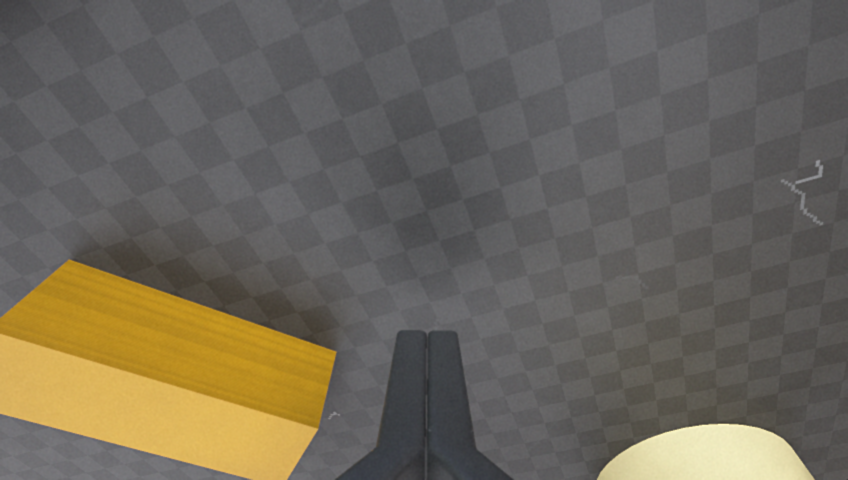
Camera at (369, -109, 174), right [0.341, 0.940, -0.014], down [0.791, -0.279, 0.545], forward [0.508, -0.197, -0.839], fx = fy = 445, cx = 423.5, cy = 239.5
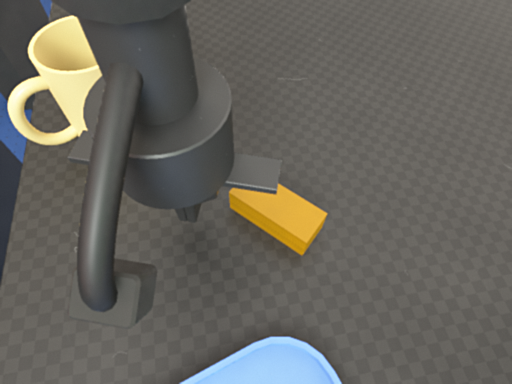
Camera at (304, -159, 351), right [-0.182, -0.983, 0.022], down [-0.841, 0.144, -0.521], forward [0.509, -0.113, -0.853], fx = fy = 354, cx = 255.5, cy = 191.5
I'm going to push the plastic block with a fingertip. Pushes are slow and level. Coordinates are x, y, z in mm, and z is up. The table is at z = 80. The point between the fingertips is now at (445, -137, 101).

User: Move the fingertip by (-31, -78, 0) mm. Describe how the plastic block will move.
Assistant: It slides, and turns counterclockwise by about 15° (seen from above).

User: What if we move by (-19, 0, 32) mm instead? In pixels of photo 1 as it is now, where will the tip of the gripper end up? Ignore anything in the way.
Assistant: (384, 435)

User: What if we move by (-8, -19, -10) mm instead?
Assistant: (347, 325)

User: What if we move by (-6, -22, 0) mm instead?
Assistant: (332, 365)
